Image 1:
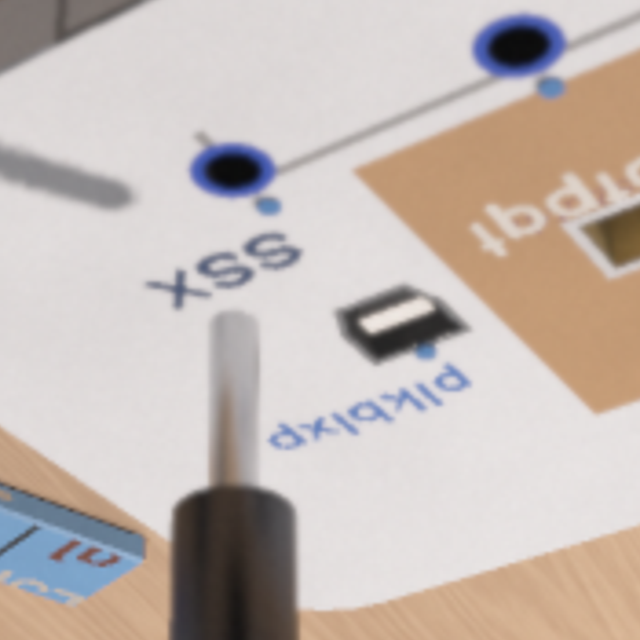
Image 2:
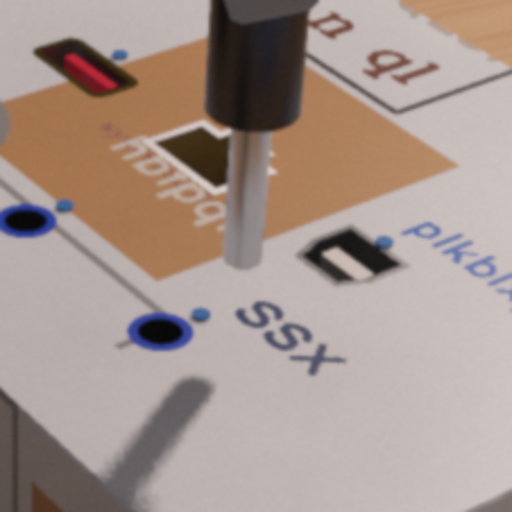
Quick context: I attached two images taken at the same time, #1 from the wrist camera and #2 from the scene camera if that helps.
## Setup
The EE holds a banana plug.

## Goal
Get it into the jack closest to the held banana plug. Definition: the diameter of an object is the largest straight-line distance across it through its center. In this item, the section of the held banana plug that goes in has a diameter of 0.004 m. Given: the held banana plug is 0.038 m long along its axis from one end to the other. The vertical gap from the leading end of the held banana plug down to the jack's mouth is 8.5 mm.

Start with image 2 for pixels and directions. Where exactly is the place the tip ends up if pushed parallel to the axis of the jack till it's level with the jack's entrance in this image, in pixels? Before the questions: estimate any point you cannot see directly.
[237, 332]
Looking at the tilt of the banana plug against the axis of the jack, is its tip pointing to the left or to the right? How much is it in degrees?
0 deg
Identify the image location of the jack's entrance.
[160, 331]
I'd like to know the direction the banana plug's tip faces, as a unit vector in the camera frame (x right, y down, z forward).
[-0.06, 0.81, 0.59]
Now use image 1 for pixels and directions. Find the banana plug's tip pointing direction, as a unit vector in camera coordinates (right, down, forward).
[0.00, -0.85, 0.53]
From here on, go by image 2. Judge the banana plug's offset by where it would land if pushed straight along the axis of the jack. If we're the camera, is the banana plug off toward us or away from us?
away from us
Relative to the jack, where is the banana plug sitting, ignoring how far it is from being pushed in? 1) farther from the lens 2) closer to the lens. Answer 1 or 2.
1
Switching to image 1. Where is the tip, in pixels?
[234, 318]
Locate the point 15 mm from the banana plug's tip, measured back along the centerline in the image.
[234, 481]
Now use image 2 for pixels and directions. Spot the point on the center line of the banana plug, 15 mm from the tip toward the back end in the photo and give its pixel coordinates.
[250, 134]
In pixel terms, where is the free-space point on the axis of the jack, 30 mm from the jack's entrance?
[170, 75]
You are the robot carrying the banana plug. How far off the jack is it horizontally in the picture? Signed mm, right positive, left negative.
+8.0 mm
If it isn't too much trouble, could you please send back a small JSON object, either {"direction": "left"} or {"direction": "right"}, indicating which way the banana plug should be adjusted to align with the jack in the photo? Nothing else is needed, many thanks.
{"direction": "left"}
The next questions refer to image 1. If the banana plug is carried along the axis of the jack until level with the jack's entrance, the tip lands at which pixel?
[234, 232]
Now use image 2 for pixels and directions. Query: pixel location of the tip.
[242, 263]
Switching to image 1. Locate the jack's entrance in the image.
[232, 170]
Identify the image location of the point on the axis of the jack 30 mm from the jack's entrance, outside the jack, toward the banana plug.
[232, 501]
